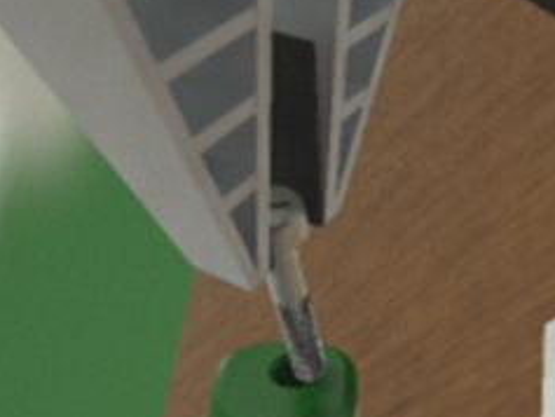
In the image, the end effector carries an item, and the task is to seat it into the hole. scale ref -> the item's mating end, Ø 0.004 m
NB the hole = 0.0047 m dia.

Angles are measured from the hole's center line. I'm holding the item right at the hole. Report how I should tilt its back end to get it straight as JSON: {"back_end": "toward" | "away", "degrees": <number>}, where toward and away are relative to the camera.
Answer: {"back_end": "away", "degrees": 2}
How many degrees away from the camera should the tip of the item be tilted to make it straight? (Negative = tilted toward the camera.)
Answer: -2°
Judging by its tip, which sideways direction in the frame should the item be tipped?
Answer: Left
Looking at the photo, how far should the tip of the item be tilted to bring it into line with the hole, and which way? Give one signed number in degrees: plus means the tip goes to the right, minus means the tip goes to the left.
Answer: -7°
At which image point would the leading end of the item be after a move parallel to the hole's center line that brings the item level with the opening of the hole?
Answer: (310, 371)
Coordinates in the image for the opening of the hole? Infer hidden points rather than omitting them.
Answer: (292, 370)
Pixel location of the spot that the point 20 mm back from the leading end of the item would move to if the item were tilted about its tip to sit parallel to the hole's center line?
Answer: (300, 240)
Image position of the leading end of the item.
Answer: (310, 369)
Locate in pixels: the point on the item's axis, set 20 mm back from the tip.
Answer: (277, 249)
